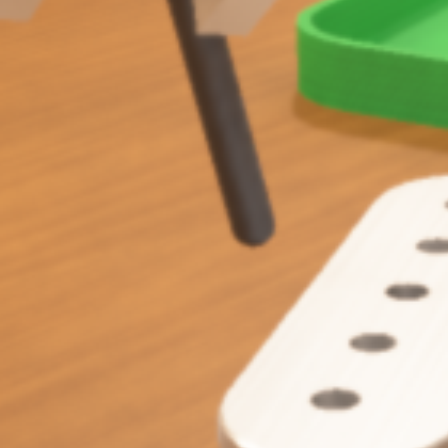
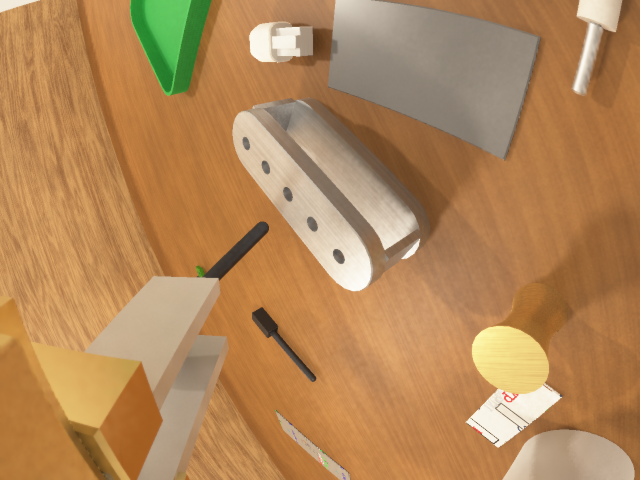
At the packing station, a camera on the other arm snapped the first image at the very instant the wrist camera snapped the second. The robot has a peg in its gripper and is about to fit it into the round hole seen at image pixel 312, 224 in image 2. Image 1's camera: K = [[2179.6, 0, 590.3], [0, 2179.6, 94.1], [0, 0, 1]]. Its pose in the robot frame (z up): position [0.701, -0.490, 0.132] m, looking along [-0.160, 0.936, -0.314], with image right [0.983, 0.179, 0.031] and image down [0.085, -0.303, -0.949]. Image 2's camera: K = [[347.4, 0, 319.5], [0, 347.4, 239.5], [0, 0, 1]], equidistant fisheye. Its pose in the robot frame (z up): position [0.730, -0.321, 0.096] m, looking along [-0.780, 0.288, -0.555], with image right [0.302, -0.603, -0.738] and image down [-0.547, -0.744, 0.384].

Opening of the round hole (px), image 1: (373, 342)
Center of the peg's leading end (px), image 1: (258, 242)
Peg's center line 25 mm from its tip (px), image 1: (208, 61)
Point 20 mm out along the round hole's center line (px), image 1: (373, 168)
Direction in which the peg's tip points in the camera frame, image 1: [0.13, 0.83, 0.54]
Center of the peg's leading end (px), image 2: (266, 224)
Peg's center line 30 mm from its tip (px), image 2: (212, 277)
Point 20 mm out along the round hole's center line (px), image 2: (262, 248)
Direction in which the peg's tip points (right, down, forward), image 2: [0.57, -0.64, 0.52]
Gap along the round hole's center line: 3 mm
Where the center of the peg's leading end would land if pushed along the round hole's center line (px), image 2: (273, 221)
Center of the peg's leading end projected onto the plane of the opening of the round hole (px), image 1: (258, 268)
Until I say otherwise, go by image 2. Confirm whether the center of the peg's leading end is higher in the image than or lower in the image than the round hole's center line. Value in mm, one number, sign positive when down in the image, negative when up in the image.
-7
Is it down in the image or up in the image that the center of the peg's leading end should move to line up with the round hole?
Down
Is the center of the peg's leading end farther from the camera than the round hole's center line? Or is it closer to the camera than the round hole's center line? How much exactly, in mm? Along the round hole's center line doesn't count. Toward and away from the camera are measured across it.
Farther, 24 mm
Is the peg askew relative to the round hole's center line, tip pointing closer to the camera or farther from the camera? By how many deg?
Farther, 1 degree
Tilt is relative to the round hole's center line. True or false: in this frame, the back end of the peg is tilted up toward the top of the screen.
False
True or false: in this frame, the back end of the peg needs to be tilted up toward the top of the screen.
True
